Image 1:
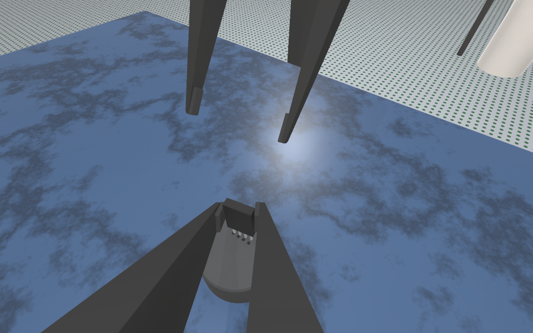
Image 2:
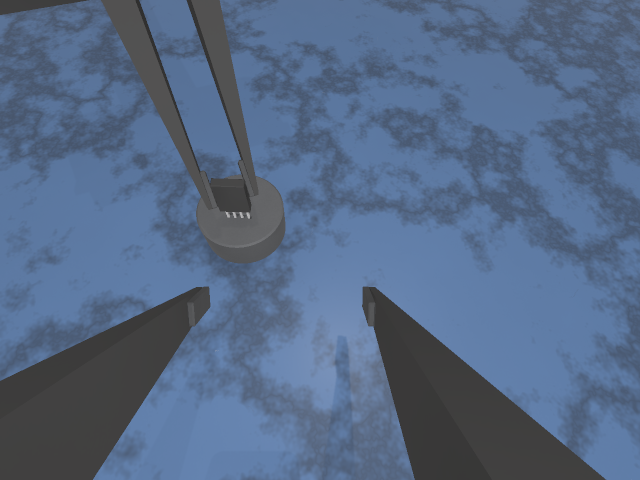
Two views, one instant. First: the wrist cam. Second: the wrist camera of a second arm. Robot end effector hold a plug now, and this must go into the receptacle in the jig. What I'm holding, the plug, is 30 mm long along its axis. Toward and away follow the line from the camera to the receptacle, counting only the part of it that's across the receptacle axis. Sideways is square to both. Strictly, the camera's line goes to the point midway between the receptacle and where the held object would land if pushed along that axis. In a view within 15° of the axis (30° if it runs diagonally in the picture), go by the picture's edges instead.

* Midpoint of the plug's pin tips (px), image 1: [243, 235]
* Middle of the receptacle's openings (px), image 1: [240, 237]
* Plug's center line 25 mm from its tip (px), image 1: [239, 211]
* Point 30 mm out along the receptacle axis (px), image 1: [236, 208]
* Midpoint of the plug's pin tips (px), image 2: [238, 217]
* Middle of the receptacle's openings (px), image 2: [240, 215]
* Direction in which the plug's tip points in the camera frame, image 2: [-0.04, 0.46, 0.89]
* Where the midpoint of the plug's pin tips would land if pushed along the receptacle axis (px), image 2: [239, 217]
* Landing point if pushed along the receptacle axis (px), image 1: [243, 236]
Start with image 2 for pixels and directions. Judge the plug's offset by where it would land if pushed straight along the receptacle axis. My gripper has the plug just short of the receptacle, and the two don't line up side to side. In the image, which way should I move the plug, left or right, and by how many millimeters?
Right, 1.1 mm
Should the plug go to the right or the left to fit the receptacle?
It should go to the right.
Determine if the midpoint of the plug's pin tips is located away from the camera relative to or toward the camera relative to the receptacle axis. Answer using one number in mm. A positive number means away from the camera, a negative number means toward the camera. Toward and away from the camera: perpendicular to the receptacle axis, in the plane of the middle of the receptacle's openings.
-1.0
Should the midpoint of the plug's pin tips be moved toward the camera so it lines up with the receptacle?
No
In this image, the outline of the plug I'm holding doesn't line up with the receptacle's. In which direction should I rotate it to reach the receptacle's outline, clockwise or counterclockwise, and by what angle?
Clockwise, 11°.
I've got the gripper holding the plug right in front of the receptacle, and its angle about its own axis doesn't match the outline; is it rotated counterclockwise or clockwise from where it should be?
It's rotated 11° counterclockwise from where it should be.
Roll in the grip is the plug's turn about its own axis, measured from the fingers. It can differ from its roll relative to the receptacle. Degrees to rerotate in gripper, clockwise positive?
-23°
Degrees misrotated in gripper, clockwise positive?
+23°
